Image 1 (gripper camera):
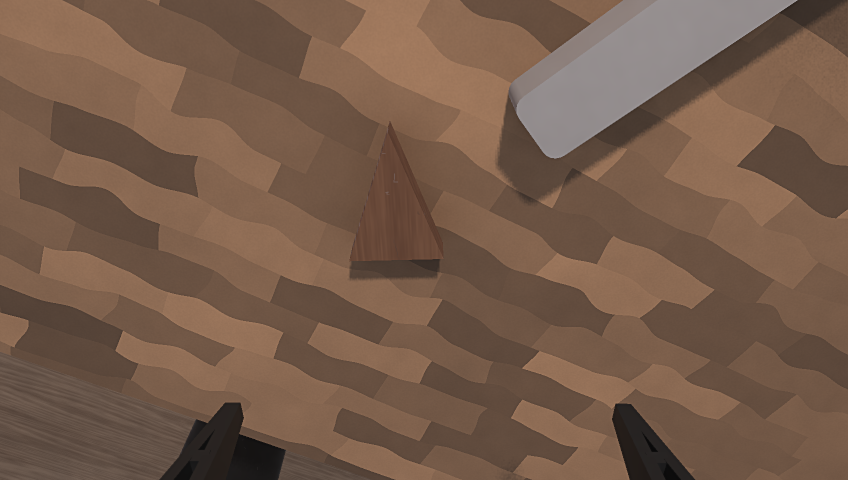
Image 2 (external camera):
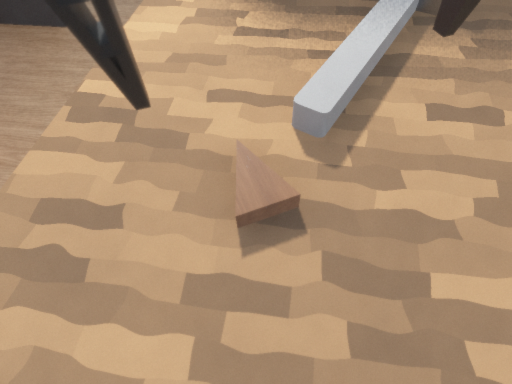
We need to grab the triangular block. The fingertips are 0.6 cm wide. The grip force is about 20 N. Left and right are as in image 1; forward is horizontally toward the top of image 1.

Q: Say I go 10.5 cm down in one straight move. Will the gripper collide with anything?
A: Yes.
